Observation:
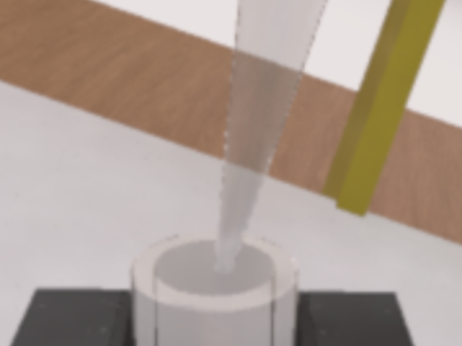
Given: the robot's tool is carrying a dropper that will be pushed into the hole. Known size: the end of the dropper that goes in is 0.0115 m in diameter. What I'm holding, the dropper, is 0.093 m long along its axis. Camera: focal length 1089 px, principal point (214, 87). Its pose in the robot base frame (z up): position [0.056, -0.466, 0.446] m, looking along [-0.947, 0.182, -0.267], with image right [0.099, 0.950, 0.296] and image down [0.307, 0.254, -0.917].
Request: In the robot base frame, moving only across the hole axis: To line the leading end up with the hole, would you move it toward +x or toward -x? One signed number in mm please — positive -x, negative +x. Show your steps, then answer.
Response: Move to the right ≈ -1.1 mm, along [0.10, 0.95, 0.30]
Move away from the viewer ≈ 1.4 mm, along [-0.99, 0.10, 0.03]
x: -1.1 × 0.1 + 1.4 × -0.99 = -1.5 mm
So: 1.5

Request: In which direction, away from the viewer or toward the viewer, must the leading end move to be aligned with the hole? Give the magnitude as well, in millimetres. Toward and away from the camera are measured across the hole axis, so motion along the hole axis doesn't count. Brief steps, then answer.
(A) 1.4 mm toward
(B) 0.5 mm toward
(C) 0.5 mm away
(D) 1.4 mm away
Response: Leading end at (222, 269), hole at (214, 266)
Gap along the axis ≈ 0.4 mm
Pushed straight in, it lands at (222, 271)
Its miss has a component of 5.1 px toward the viewer
Scale that way ≈ 3.68 px/mm
Offset = 5.1 / 3.68 = 1.4 mm
So: D

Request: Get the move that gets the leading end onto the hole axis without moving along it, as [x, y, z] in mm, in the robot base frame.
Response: [-1.5, -0.9, -0.3]

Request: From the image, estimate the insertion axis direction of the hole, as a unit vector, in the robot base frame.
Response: [0.00, 0.30, -0.95]

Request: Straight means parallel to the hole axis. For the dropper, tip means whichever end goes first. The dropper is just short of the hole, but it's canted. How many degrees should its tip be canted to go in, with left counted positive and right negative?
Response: -11°

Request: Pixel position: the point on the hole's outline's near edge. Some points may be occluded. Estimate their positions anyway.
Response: (214, 296)

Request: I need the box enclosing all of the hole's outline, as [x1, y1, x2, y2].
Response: [153, 239, 274, 296]

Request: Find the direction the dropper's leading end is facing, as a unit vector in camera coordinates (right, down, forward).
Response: [-0.19, 0.92, 0.34]
